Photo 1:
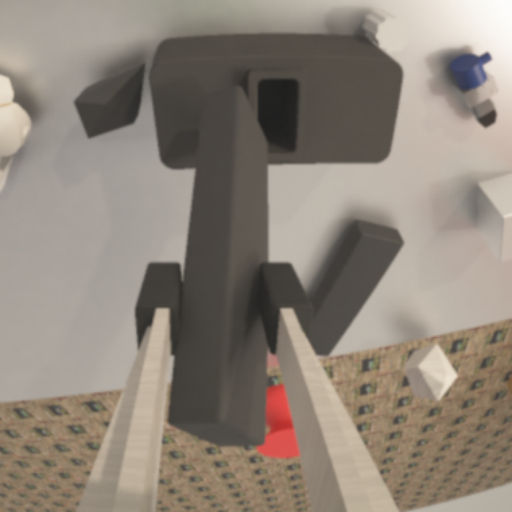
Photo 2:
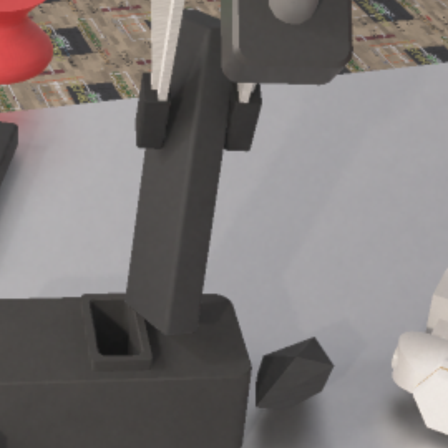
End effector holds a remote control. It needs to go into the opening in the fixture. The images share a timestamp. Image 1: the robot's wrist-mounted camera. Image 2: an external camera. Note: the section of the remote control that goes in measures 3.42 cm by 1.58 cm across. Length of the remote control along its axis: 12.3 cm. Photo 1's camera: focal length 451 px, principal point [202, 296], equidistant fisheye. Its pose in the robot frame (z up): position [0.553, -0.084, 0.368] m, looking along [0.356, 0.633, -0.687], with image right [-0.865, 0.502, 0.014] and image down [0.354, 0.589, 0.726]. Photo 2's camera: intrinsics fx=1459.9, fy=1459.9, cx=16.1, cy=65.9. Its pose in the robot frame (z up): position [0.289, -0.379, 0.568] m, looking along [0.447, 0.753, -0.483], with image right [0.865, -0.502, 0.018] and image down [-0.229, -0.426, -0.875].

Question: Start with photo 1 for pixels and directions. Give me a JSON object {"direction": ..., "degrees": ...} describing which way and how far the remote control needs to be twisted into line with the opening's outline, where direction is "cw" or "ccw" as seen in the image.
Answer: {"direction": "cw", "degrees": 20}
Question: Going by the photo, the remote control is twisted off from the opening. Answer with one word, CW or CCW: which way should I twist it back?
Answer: CW
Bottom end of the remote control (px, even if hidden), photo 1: [237, 120]
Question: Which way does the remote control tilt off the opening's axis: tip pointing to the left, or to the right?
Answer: Right
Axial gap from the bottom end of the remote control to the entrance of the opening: 5.5 mm
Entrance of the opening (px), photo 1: [277, 118]
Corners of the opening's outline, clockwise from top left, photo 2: [90, 299], [130, 298], [142, 354], [99, 355]
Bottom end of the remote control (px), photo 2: [160, 317]
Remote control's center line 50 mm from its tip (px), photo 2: [176, 199]
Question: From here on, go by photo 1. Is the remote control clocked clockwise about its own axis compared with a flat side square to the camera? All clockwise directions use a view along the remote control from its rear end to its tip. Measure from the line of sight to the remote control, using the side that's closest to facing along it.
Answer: No
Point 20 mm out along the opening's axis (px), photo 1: [285, 139]
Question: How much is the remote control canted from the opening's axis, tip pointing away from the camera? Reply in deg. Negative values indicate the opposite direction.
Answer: -13
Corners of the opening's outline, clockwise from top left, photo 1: [257, 79], [298, 79], [294, 153], [257, 154]
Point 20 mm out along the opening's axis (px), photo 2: [118, 286]
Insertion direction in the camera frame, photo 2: [-0.02, 0.88, 0.48]
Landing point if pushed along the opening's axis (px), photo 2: [159, 328]
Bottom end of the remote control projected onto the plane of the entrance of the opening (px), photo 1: [236, 114]
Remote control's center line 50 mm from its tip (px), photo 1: [233, 215]
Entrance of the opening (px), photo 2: [115, 325]
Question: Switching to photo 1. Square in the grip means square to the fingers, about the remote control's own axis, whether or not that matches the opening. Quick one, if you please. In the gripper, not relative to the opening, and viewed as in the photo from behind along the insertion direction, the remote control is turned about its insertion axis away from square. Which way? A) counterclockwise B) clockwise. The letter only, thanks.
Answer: A
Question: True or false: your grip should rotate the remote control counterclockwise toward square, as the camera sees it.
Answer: False
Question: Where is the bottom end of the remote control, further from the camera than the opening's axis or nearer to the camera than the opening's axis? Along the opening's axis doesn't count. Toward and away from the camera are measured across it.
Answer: Nearer
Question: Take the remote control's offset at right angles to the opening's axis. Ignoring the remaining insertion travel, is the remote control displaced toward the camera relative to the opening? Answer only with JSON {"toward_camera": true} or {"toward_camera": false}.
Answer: {"toward_camera": true}
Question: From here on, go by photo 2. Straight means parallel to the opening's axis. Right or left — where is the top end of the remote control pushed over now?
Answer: It is pushed over to the right.
